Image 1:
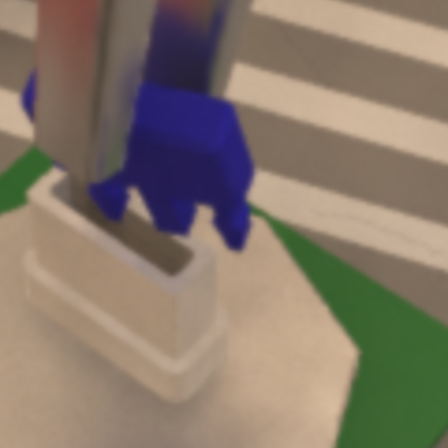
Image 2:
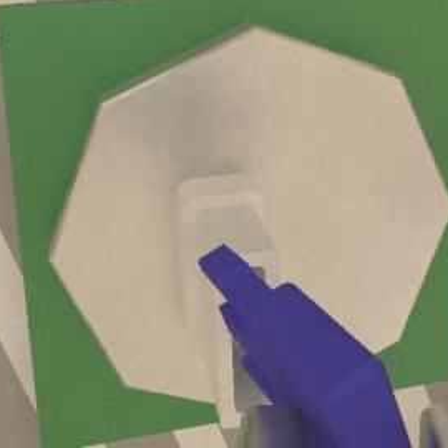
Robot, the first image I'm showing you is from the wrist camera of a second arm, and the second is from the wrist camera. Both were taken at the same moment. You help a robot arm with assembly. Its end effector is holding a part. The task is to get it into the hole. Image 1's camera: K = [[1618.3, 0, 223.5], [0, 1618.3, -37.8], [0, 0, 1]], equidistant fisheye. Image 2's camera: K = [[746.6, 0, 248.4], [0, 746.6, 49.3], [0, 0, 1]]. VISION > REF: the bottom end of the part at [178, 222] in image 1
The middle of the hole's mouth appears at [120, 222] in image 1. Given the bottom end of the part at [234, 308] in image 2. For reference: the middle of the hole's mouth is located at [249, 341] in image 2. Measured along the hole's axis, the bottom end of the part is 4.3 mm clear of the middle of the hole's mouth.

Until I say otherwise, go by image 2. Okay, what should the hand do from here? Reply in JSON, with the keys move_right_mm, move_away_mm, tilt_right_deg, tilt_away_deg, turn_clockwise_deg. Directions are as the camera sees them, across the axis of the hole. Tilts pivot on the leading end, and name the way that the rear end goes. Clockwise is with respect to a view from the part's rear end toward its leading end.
{"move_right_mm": 0.3, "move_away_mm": 8.5, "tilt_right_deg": -14, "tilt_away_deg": -6, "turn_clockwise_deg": 19}
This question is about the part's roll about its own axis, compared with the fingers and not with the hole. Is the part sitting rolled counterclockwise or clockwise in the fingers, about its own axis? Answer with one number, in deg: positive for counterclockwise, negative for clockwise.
+20.6
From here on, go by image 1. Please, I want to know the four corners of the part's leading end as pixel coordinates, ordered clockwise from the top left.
[116, 191], [252, 224], [242, 253], [105, 219]
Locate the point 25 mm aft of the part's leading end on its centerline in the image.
[139, 137]
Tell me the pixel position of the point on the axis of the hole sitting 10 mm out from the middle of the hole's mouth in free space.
[118, 178]
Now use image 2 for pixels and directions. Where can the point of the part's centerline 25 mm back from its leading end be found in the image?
[338, 421]
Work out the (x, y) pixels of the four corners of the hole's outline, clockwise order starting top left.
[228, 270], [265, 264], [270, 408], [234, 414]
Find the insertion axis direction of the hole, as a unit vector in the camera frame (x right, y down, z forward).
[-0.22, -0.19, 0.96]
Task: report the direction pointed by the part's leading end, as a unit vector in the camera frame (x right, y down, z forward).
[-0.46, -0.19, 0.87]
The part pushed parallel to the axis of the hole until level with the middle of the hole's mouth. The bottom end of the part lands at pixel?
[229, 292]
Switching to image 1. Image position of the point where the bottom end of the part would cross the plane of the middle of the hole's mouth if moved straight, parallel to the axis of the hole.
[178, 240]
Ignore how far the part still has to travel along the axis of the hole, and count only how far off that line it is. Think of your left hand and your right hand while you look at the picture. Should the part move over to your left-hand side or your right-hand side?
It should move over to the left-hand side.
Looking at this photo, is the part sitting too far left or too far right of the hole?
It's sitting too far right.
